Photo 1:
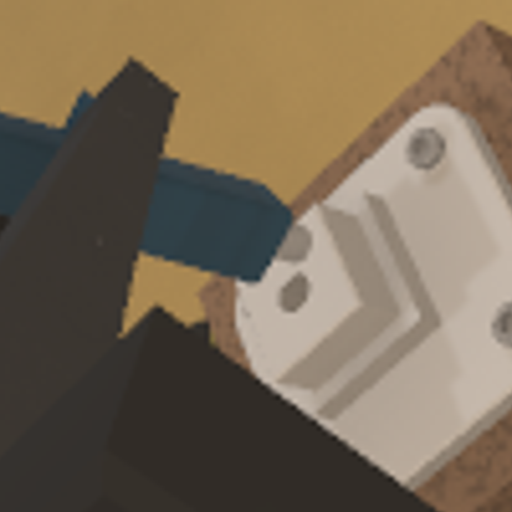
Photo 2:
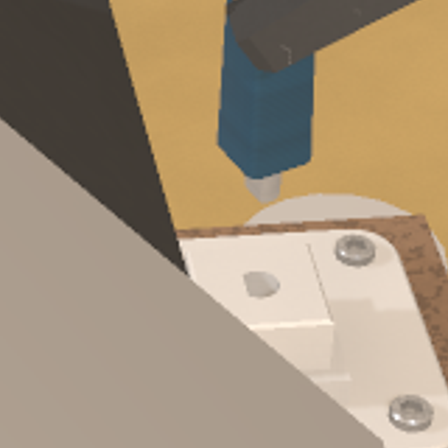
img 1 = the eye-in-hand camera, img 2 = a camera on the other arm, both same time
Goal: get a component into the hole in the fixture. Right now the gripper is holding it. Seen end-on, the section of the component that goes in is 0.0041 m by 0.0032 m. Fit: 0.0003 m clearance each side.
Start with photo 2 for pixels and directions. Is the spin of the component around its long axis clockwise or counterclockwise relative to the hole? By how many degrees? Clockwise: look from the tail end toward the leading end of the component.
Can't tell exactly from this view: somewhere between 5.0° counterclockwise and 33.0° counterclockwise. I'd look again from closer, or from another side.
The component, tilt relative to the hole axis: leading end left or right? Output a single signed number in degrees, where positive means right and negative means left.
0.9
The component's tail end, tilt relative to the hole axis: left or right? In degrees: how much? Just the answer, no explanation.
left, 0.9°
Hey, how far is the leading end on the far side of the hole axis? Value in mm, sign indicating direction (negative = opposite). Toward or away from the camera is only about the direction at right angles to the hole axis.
7.9
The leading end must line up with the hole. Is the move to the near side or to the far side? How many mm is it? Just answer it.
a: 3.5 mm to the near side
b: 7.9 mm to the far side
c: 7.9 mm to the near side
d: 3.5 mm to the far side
c
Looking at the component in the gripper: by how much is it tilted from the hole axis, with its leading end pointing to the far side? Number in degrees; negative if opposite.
1.9
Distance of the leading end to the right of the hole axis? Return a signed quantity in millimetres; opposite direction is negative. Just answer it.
-0.3
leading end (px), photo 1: (298, 244)
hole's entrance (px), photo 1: (293, 291)
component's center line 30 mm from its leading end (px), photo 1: (56, 177)
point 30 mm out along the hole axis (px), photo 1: (70, 234)
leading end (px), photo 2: (261, 192)
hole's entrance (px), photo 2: (258, 284)
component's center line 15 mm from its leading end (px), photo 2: (267, 83)
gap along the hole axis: 6.9 mm
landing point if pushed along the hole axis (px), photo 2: (258, 240)
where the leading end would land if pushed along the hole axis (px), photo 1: (344, 257)
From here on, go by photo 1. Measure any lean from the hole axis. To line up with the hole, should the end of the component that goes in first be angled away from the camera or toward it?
away
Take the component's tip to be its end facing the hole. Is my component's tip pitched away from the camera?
No.
